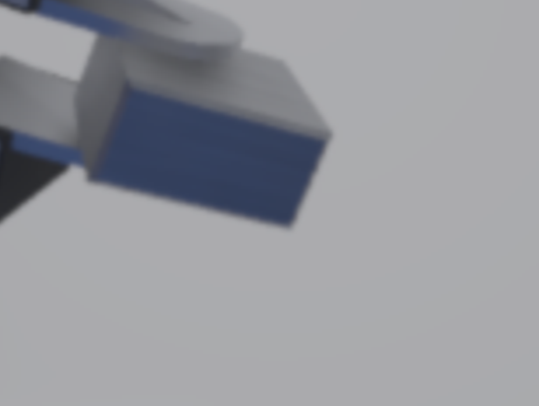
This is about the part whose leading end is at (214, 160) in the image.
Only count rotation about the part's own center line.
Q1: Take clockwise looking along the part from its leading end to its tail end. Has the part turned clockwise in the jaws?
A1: Yes
